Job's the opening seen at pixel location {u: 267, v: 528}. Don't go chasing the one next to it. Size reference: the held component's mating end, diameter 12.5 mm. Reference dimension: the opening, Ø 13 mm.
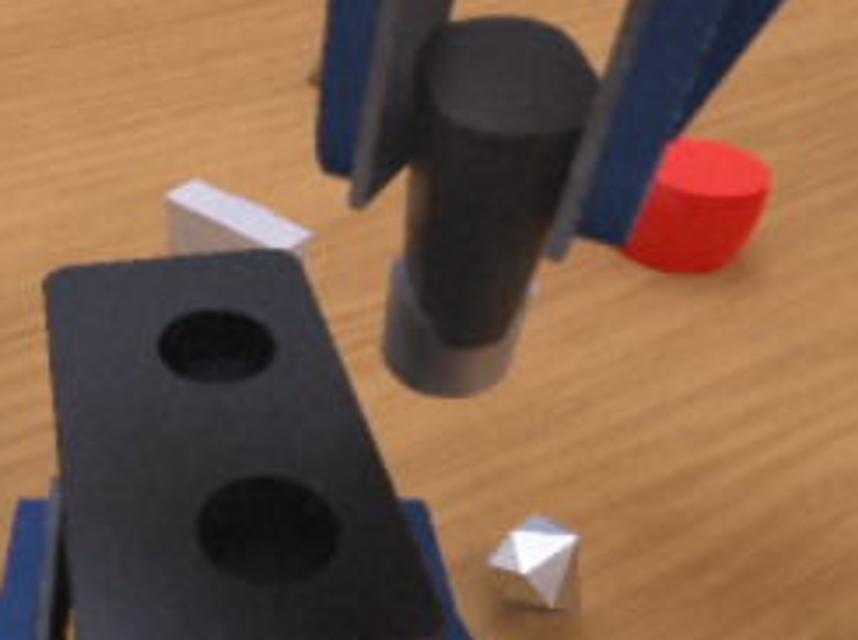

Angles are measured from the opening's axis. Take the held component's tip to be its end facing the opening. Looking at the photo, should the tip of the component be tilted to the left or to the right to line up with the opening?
To the left.

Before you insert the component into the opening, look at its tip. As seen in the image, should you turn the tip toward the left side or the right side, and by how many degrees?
The left side, 3 degrees

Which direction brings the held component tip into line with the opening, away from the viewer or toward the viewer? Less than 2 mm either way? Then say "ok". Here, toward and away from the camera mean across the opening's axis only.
toward

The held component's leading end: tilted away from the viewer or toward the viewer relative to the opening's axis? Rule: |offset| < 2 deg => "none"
away

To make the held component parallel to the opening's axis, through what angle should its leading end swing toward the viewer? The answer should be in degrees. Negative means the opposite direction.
6

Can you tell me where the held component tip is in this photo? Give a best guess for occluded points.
(444, 354)

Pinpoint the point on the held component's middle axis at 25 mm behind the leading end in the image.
(497, 115)

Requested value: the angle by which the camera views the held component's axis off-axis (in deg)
47 deg

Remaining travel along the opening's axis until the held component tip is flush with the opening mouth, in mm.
5.6 mm

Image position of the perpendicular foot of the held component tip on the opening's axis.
(271, 486)

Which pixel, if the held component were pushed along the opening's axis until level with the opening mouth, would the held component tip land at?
(432, 397)

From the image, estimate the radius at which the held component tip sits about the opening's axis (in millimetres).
25.2 mm
